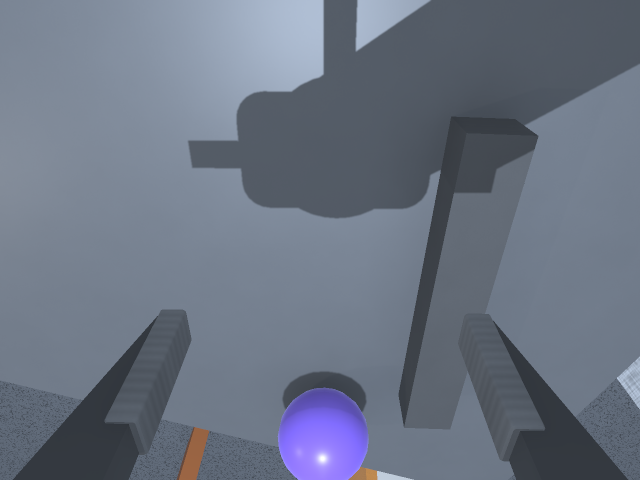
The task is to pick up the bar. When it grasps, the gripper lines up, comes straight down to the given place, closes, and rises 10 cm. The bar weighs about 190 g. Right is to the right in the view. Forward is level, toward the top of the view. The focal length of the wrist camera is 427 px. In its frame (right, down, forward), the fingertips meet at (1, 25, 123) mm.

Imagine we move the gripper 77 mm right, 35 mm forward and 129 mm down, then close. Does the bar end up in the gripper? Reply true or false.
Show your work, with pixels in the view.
Open fingertips: (402, 99) and (558, 100)
Their height above the table: 5 mm
Way in: clear.
Between the pads: nothing. They close 5 mm to the side of it.
Answer: false
